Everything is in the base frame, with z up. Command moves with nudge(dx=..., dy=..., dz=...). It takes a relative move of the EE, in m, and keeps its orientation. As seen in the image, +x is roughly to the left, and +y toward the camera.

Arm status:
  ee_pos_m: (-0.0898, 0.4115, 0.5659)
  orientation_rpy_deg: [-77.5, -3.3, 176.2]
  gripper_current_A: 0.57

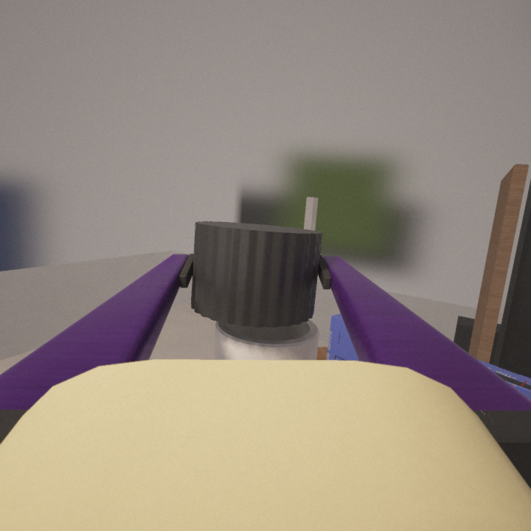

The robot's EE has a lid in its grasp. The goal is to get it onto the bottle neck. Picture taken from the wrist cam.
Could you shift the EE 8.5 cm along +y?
nudge(dx=0.0000, dy=0.0850, dz=0.0000)
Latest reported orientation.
[-77.5, -3.3, 176.2]
